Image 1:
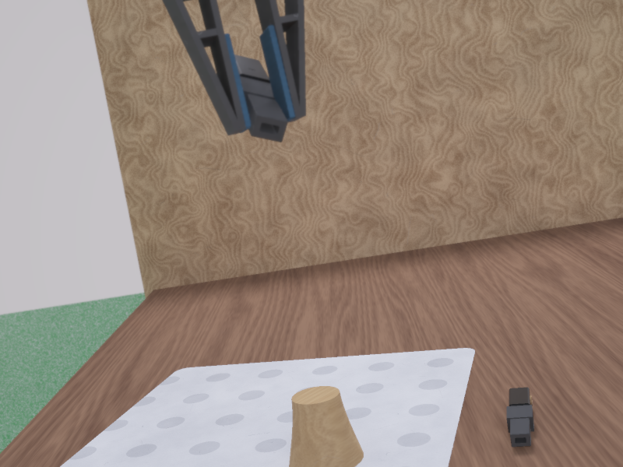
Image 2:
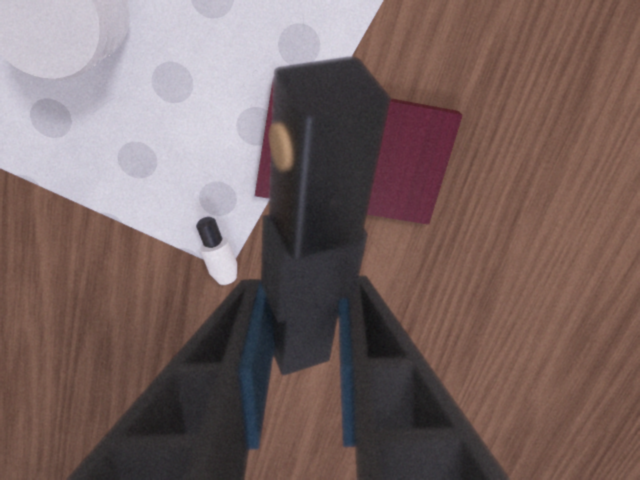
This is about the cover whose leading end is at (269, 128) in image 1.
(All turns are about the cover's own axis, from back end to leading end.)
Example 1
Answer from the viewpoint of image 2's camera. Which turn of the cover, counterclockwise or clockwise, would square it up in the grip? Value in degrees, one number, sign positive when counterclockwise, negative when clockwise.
-22.4
